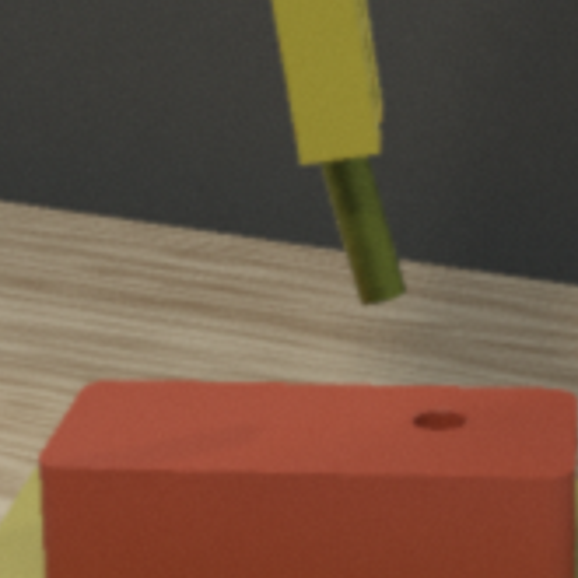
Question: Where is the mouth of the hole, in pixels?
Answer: (439, 418)
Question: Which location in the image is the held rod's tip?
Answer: (383, 297)
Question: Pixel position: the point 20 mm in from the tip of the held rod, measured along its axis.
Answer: (348, 173)
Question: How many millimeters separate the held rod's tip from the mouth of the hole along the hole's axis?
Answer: 16 mm
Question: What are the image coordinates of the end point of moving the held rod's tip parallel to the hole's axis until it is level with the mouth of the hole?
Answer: (384, 394)
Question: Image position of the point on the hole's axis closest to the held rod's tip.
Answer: (439, 319)
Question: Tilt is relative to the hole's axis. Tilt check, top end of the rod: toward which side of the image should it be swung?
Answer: Right
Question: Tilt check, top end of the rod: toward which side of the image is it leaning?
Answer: Left
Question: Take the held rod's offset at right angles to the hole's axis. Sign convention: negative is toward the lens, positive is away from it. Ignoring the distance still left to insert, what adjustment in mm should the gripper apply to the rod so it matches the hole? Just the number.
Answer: -10
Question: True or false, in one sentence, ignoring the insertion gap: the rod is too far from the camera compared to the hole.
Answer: True, it is too far from the camera.
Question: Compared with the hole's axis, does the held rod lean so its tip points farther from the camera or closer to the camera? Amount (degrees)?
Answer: Closer, 8°
